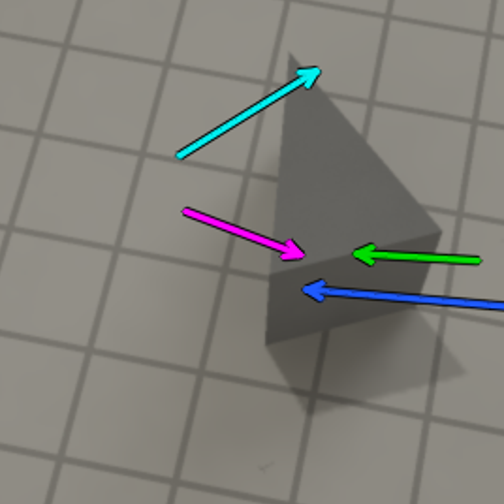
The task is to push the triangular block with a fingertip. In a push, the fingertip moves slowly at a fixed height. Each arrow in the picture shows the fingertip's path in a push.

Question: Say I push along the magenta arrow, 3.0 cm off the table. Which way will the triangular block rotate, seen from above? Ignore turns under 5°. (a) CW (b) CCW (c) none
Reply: b
